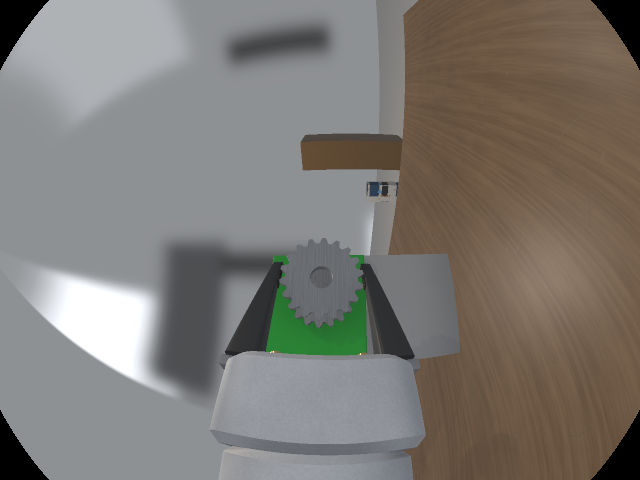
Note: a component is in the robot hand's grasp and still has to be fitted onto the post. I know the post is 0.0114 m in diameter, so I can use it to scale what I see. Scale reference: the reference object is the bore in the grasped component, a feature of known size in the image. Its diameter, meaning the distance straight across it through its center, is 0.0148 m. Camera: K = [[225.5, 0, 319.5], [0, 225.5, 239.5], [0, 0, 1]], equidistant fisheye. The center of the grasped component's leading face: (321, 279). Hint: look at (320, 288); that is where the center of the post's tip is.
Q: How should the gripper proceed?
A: Tilt the component's tail end 3° left and 5° away from the camera, pivoting on its leading end. Shift the component 2.5 mm left and 2.4 mm toward the camera. Then push it straight on.
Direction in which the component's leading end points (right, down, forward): [0.00, 0.39, 0.92]

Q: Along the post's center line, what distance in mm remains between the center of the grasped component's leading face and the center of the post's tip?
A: Can't tell exactly from this far: probably 0 to 15 mm. A closer look would help.
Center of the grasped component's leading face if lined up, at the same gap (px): (318, 283)
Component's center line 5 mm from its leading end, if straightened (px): (321, 277)
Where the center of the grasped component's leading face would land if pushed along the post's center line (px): (322, 284)
